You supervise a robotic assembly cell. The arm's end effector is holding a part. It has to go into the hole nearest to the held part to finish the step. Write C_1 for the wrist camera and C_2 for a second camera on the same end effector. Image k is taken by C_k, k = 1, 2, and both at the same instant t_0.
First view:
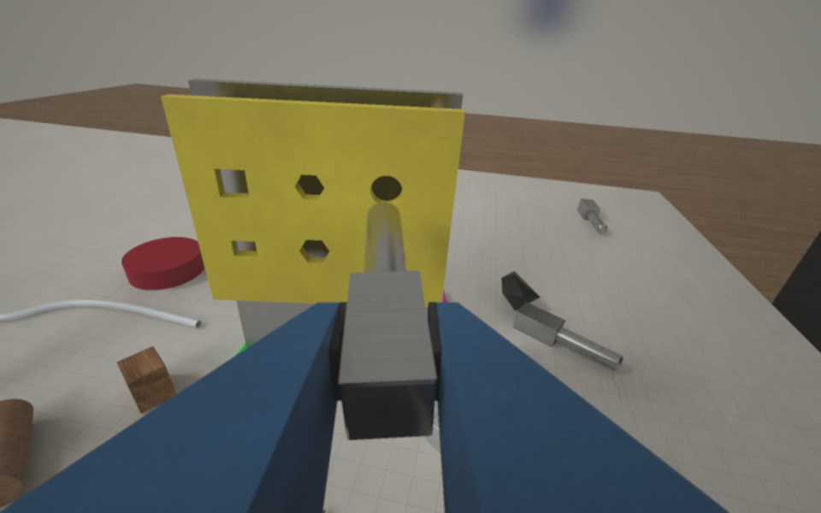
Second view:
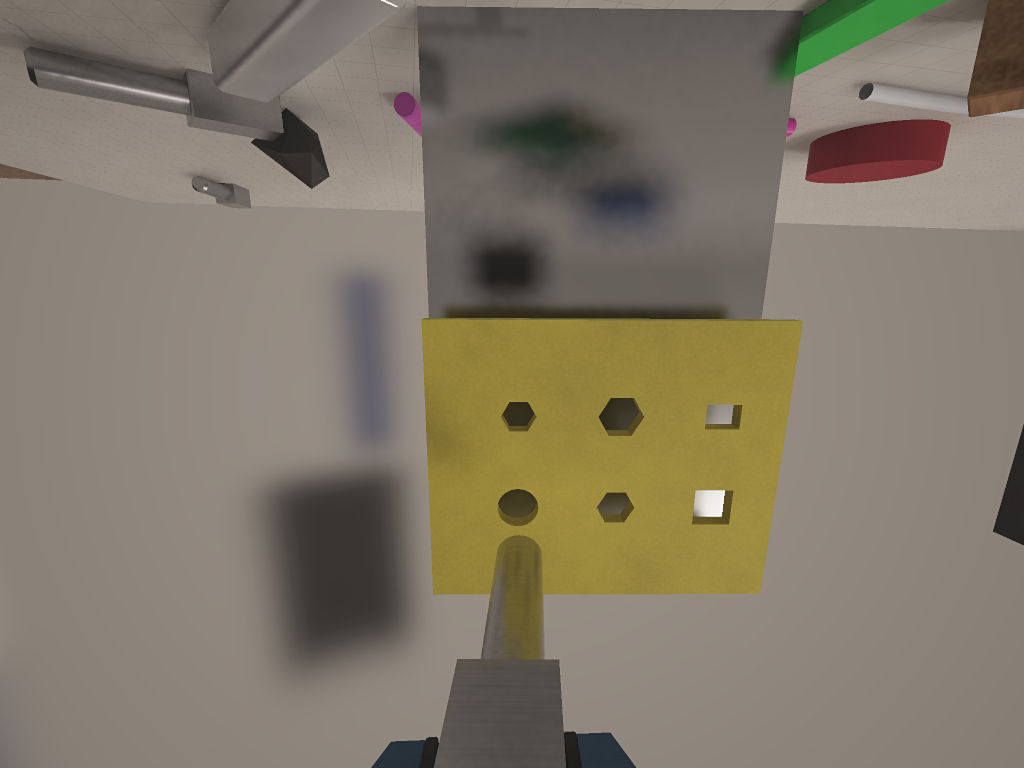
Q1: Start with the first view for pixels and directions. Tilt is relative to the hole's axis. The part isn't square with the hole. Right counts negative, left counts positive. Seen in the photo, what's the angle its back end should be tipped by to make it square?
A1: 4°
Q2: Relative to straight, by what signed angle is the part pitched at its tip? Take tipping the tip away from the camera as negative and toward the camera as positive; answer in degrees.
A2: +2°
